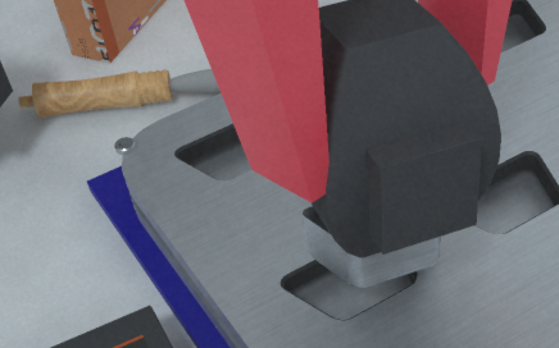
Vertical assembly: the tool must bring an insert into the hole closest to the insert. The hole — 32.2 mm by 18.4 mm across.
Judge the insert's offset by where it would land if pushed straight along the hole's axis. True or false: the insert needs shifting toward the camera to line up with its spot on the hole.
True

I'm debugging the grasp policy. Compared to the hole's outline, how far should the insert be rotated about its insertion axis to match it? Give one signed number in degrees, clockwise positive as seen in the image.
-11.6°

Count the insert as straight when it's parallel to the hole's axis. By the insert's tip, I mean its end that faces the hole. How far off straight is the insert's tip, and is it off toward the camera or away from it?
7.7°, toward the camera

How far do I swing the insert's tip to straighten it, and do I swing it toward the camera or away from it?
7.7°, away from the camera

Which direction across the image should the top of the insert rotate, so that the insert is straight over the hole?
Right

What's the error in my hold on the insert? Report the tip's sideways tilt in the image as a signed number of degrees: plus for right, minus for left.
2.6°

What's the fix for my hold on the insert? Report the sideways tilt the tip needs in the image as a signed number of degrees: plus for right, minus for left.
-2.6°

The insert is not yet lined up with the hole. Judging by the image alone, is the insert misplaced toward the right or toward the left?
Toward the right
